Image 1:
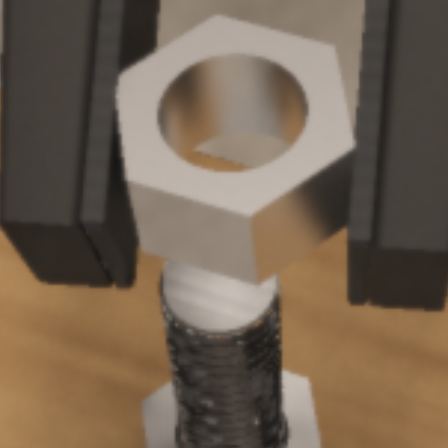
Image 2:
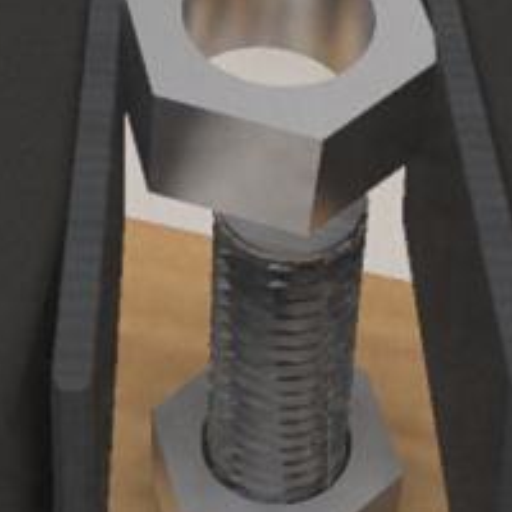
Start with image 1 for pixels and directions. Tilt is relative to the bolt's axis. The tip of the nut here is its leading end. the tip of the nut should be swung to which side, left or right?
left

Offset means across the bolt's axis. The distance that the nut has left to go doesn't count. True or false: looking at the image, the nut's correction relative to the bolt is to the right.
False

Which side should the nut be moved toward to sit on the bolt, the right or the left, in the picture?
left

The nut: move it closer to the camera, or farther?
Closer

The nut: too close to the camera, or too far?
Too far

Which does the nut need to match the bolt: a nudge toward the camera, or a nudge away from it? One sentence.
It needs a nudge toward the camera.

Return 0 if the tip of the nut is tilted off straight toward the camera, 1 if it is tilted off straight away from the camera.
0
